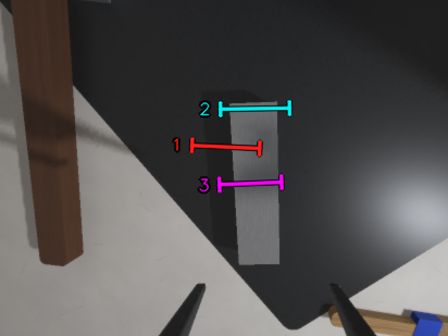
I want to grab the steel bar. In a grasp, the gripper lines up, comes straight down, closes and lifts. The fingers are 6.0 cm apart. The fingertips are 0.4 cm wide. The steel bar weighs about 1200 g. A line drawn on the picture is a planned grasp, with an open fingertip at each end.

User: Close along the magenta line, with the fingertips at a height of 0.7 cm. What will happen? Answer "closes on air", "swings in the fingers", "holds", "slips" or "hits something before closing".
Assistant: holds
